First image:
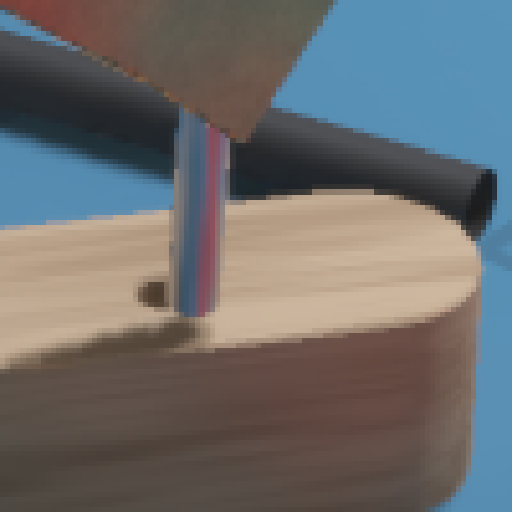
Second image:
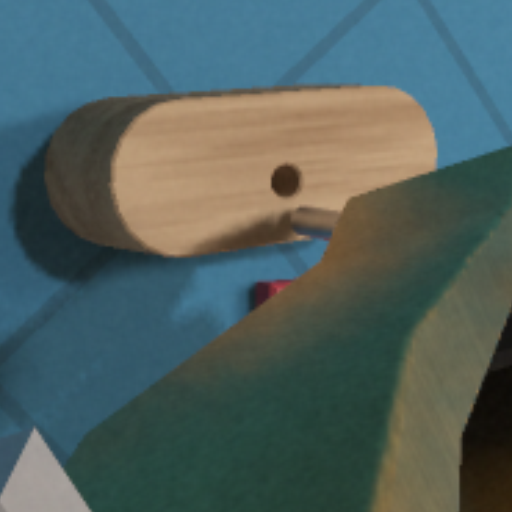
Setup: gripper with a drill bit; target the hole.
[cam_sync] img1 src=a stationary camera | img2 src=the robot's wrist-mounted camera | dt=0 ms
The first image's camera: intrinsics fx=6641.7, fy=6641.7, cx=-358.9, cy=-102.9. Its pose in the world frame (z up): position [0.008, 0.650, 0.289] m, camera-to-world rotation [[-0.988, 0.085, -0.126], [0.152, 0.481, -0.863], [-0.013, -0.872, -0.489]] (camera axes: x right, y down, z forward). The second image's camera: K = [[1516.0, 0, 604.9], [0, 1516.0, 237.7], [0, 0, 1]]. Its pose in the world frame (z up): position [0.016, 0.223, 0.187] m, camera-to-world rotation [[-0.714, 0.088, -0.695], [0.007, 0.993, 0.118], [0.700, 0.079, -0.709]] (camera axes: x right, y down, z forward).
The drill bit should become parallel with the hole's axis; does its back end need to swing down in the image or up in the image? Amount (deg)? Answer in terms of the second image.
1.8° up
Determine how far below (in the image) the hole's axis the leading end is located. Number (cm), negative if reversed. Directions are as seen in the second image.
+0.47
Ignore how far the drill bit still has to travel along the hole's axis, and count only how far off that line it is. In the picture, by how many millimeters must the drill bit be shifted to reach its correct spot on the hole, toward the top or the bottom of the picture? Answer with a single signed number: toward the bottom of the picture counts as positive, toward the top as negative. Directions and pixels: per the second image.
-4.7 mm
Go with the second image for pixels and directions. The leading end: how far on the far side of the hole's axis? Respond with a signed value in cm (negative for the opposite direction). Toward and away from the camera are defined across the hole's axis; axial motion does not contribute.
+0.18
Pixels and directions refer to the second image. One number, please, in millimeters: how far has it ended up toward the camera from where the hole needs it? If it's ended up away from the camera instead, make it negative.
-1.8 mm
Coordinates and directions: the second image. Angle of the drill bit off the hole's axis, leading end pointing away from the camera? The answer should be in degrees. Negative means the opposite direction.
-1.7
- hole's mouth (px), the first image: [164, 291]
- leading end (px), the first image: [192, 306]
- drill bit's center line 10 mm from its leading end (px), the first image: [200, 194]
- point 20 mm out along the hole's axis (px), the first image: [171, 63]
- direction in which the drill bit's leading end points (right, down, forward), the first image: [-0.02, 0.86, 0.52]
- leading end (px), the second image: [301, 220]
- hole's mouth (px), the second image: [286, 181]
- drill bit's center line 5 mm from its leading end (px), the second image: [324, 224]
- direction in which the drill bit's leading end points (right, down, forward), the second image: [-0.72, -0.11, 0.69]
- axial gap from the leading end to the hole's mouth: 0.18 cm
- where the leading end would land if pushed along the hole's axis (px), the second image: [294, 219]
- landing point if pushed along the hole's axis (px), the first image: [191, 326]
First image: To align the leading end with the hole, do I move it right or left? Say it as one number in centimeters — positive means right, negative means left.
-0.21
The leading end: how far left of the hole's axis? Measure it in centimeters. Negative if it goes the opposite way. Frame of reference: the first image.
-0.21
